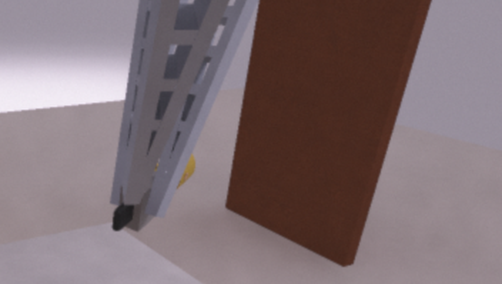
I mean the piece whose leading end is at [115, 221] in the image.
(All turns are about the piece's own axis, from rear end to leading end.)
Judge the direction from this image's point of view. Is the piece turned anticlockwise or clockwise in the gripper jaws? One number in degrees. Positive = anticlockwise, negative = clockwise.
-6
